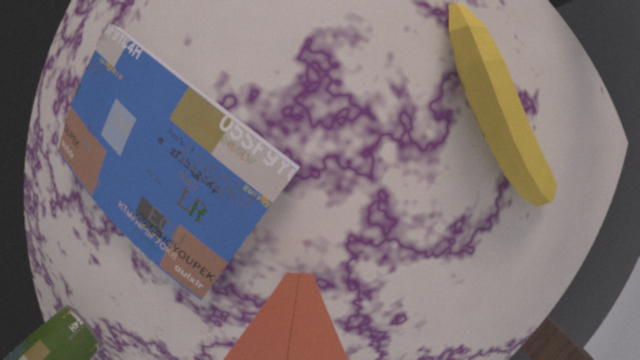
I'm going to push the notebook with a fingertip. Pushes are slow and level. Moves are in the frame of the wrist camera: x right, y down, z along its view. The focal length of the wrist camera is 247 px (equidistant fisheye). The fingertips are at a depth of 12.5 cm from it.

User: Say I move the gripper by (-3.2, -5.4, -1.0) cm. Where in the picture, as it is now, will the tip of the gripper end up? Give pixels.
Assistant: (231, 179)

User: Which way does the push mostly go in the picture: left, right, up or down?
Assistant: up

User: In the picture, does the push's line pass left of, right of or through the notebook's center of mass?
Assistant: Right of it

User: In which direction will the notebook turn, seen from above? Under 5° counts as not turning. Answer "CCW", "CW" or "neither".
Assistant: CCW

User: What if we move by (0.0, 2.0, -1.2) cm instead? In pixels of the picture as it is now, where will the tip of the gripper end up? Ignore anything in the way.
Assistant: (300, 322)
